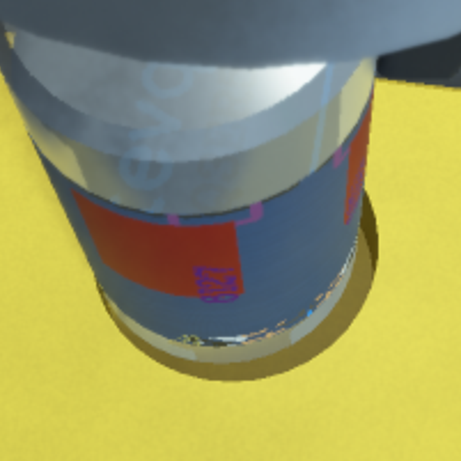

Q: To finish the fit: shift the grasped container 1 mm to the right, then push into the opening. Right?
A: Yes. It's already straight, so go ahead.
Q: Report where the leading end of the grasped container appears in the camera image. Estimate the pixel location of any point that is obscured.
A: (224, 240)
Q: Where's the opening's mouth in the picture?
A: (234, 242)
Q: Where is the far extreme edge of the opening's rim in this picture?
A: (214, 118)
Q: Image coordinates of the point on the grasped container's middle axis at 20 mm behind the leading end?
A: (215, 183)
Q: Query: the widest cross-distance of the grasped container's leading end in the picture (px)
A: 235
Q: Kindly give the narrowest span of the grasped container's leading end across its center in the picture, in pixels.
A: 215
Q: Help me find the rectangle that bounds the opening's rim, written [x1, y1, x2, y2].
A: [92, 116, 378, 381]
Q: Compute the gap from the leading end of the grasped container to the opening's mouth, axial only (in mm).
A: 0
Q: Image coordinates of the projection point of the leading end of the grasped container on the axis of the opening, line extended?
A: (234, 242)
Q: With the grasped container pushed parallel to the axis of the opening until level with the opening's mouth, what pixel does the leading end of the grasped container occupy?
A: (224, 241)
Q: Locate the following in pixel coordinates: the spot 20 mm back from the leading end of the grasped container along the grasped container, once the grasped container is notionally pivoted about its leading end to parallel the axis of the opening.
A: (215, 183)
